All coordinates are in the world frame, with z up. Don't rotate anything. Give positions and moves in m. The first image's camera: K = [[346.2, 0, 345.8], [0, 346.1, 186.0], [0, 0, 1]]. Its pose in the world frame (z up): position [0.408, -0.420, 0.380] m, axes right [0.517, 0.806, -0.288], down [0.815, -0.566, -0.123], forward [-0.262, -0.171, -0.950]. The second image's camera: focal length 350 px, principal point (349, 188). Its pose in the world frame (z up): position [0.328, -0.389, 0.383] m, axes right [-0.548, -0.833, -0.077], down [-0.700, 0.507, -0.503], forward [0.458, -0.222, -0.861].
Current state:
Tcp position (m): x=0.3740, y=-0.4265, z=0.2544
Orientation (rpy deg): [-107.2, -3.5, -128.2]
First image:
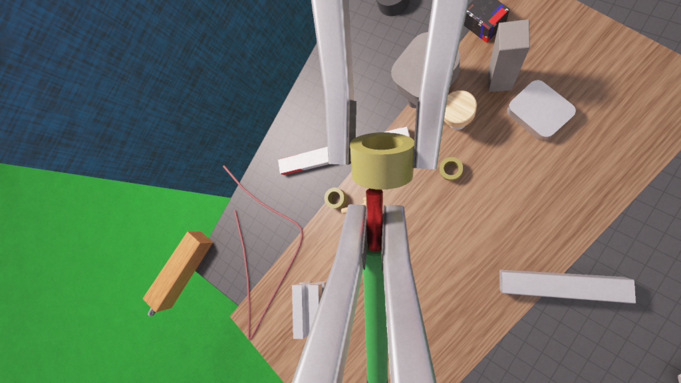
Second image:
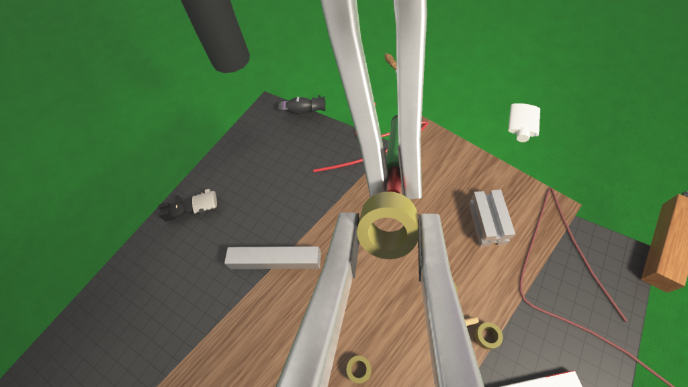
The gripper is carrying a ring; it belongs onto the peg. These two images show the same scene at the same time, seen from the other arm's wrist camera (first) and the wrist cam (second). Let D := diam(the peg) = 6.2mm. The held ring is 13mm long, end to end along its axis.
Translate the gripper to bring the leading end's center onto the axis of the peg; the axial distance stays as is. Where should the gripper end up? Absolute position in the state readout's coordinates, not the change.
x=0.3768, y=-0.4303, z=0.2613

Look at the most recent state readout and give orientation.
[-107.2, -3.5, -128.2]

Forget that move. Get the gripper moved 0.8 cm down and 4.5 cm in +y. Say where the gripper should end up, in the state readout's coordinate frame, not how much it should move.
x=0.3740, y=-0.3815, z=0.2464
